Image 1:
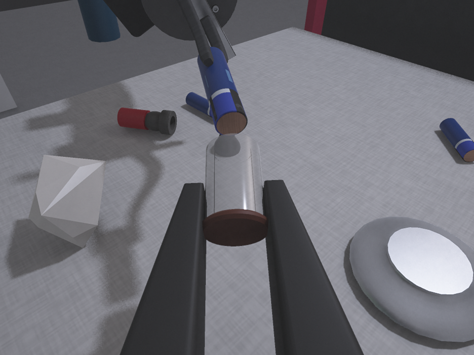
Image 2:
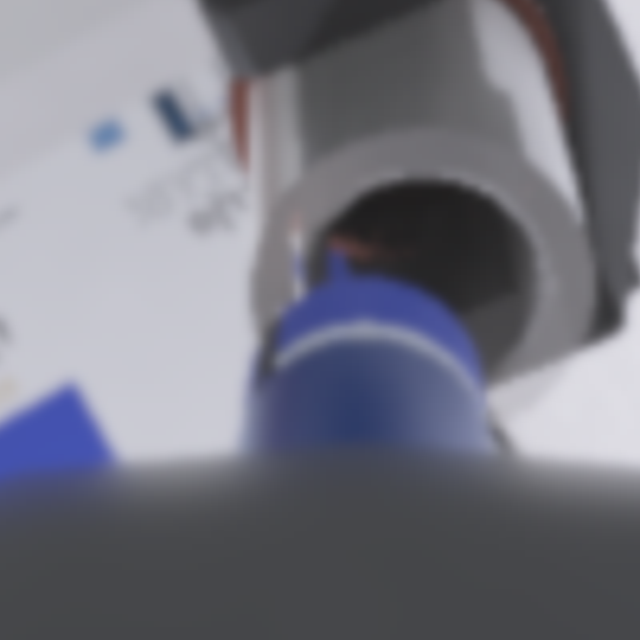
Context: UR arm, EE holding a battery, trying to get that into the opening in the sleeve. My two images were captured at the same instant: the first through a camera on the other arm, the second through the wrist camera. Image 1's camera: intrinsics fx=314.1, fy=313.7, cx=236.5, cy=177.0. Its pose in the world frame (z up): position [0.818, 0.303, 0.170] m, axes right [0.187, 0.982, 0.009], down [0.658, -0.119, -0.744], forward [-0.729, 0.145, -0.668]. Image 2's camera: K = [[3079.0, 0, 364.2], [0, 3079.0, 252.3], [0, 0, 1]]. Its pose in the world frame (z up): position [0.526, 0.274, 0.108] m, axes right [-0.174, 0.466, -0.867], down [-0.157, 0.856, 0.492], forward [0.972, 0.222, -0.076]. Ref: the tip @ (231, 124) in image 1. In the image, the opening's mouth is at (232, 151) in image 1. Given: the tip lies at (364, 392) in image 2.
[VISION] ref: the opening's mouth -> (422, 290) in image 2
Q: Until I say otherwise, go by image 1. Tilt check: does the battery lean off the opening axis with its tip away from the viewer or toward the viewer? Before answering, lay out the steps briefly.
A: Tip at (231, 124)
30 mm back along its center line: (218, 82)
If it were straight, that would be at (229, 78)
The difference has a component of 2.4 px away from the viewer
At about 1.72 px/mm, that's 2.4 / 1.72 = 1.4 mm
Its tail end leans asin(1.4 / 30) = 3° that way, so its tip points toward the viewer
Answer: Toward
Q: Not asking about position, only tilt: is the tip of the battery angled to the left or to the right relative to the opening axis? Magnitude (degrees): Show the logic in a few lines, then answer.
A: Tip at (231, 124)
30 mm back along its center line: (218, 82)
If it were straight, that would be at (229, 78)
The difference has a component of 11.9 px to the left
At about 2.09 px/mm, that's 11.9 / 2.09 = 5.7 mm
Its tail end leans asin(5.7 / 30) = 11° that way, so its tip points to the right
Answer: Right, 11 degrees
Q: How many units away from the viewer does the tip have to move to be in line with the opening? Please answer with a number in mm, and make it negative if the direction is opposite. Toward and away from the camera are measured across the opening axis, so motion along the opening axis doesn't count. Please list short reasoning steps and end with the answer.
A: Image 1: tip at (231, 124), opening at (232, 151)
Image 2: tip at (364, 392), opening at (422, 290)
Let g be the gap along the axis, d the offset away from image 1's camera, and s the offset to the right in image 1
s ≈ -0.1 mm
In image 1 it looks 11.5 mm out along the axis: 0.77 g - 0.64 d = 11.5
In image 2 it looks -4.3 mm across the axis (right is positive): 0.96 d + 0.29 s = -4.3
Solving: g = 11.2 mm, d = -4.4 mm
Answer: 4.4
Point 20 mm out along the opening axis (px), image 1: (231, 117)
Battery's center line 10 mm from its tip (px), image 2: (364, 435)
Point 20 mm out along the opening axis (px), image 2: (441, 428)
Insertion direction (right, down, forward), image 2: [-0.04, -0.39, 0.92]
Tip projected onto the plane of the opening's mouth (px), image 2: (358, 316)
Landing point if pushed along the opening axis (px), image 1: (232, 144)
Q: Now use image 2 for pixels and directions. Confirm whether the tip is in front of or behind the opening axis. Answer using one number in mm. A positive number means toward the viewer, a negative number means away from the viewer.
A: -1.3
